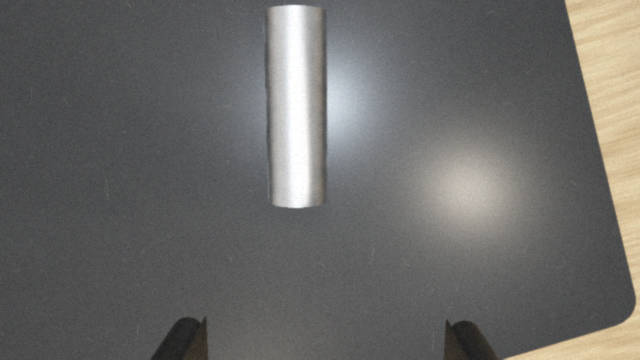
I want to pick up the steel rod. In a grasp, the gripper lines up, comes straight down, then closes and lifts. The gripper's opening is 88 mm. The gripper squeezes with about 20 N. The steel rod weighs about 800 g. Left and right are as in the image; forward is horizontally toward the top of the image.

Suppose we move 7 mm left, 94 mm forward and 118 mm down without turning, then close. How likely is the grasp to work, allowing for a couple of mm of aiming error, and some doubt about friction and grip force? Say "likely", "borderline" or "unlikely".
likely

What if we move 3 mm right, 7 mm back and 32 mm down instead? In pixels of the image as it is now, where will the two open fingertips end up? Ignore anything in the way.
(233, 316) and (431, 319)

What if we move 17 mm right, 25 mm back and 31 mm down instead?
(265, 354) and (460, 357)

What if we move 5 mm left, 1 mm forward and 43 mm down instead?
(222, 291) and (410, 293)

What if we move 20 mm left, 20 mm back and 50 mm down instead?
(196, 324) and (375, 327)

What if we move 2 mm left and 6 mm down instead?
(206, 332) and (434, 335)

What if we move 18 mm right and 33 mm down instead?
(267, 302) and (465, 304)
